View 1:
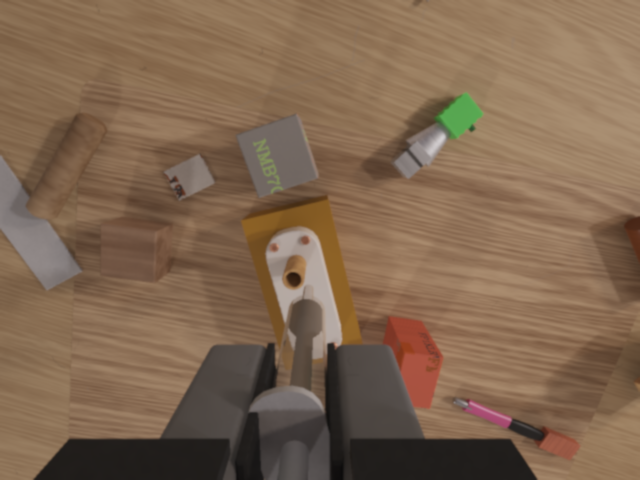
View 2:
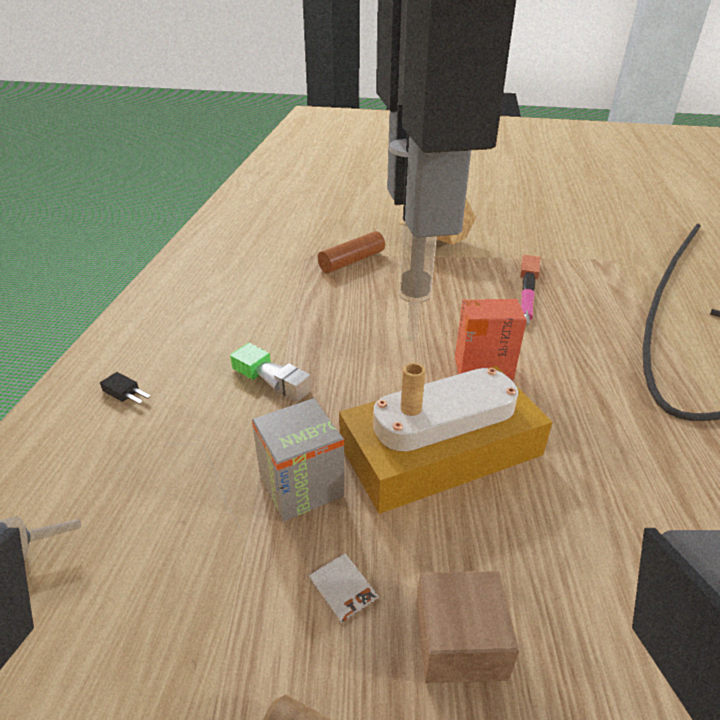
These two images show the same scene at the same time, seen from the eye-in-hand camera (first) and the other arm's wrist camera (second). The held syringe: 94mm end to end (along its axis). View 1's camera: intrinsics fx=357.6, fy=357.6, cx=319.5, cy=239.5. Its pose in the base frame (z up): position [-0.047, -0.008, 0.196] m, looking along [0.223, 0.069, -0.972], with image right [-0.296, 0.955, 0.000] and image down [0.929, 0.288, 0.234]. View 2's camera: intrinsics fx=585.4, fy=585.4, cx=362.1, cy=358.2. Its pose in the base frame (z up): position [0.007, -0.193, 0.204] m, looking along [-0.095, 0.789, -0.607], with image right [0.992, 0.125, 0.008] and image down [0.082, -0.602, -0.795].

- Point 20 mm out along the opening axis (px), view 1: [289, 298]
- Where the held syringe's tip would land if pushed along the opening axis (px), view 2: [410, 359]
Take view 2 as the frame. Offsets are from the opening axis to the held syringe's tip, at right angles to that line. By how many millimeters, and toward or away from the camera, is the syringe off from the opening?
6 mm away from the camera.
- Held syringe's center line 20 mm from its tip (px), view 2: [414, 297]
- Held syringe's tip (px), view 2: [411, 338]
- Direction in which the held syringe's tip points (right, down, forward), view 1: [0.00, -0.23, 0.97]
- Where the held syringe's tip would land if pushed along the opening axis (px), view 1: [309, 279]
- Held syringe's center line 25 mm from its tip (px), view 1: [306, 317]
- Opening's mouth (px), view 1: [293, 279]
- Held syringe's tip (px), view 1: [308, 288]
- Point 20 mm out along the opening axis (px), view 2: [417, 329]
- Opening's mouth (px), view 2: [414, 369]
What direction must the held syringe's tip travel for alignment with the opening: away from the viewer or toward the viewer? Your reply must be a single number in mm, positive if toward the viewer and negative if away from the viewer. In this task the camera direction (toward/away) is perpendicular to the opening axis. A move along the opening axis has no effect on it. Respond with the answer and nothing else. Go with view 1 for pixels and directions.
-1
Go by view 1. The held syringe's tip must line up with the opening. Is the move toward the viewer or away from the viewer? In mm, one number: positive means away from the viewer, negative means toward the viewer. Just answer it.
1
